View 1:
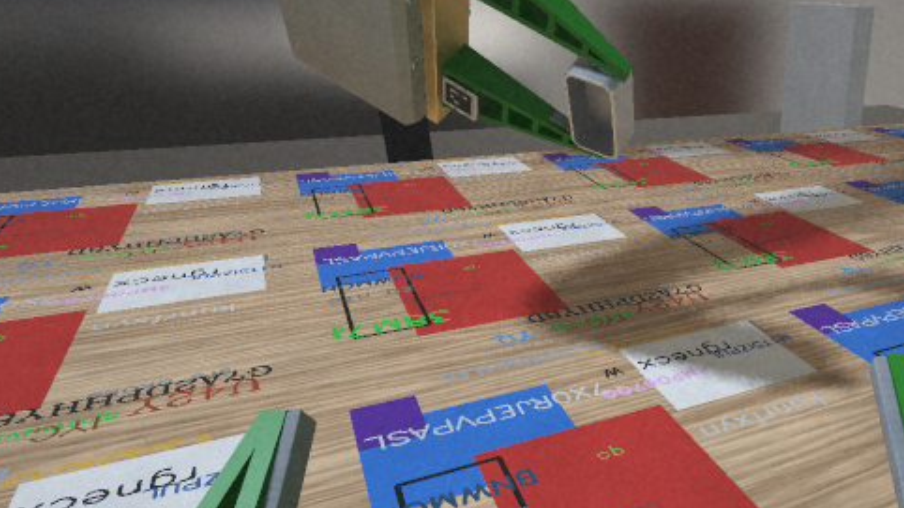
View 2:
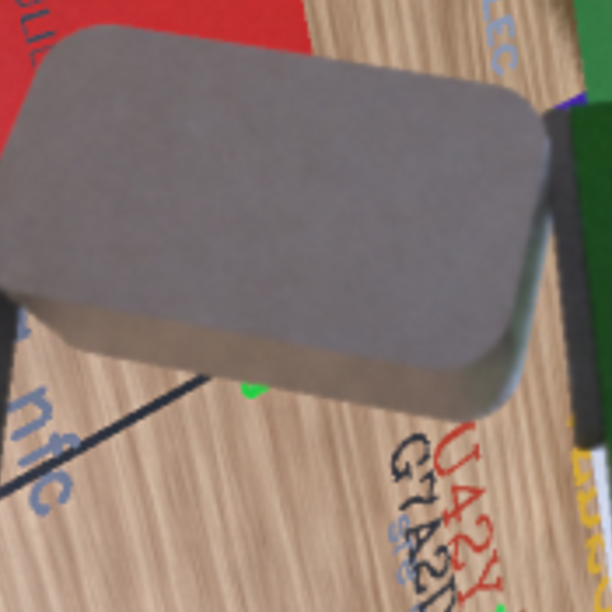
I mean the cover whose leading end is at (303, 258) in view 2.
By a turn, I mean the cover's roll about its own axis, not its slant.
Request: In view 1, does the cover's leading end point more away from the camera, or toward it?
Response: toward
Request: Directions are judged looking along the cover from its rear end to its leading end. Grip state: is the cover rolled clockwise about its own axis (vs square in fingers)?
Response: yes
